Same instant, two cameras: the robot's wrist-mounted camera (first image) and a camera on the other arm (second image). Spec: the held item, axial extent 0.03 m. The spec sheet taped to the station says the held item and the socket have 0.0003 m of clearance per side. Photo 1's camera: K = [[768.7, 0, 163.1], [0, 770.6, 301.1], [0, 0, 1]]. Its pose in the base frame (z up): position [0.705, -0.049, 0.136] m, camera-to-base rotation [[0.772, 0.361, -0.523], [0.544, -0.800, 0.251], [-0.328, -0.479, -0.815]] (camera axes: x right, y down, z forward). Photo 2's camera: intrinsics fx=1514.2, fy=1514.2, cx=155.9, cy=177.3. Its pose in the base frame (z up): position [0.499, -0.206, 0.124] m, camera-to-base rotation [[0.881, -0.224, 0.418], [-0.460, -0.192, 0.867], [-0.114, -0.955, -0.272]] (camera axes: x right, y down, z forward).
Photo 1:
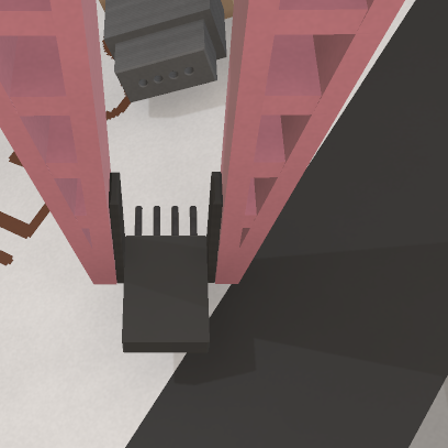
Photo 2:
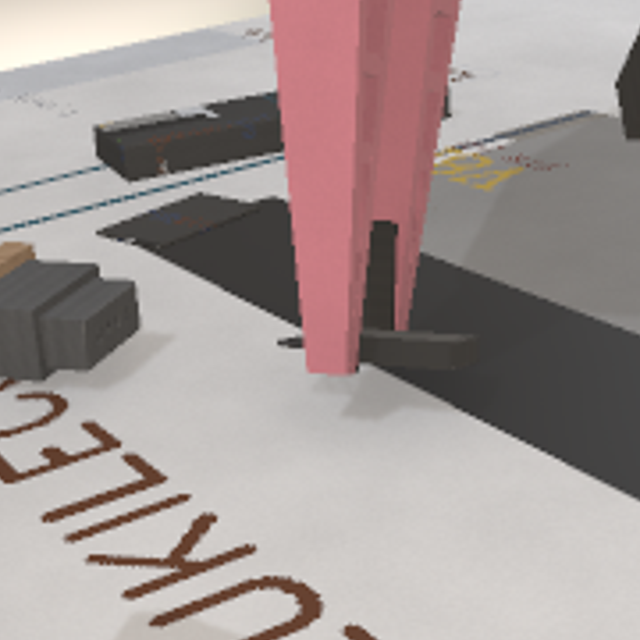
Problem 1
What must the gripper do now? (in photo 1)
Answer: Turn the held item 18.9° anticlockwise, as seen from its rear end. Then push it straight in.
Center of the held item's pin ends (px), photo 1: [166, 207]
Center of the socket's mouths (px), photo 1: [166, 77]
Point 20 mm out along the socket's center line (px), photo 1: [166, 147]
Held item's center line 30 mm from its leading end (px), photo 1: [165, 345]
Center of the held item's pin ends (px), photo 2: [291, 340]
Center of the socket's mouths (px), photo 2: [113, 325]
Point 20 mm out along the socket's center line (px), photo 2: [212, 333]
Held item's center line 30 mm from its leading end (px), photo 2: [462, 352]
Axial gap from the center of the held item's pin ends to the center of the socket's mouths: 0.035 m
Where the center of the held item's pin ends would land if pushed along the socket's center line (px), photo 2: [113, 325]
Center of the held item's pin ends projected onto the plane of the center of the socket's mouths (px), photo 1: [165, 77]
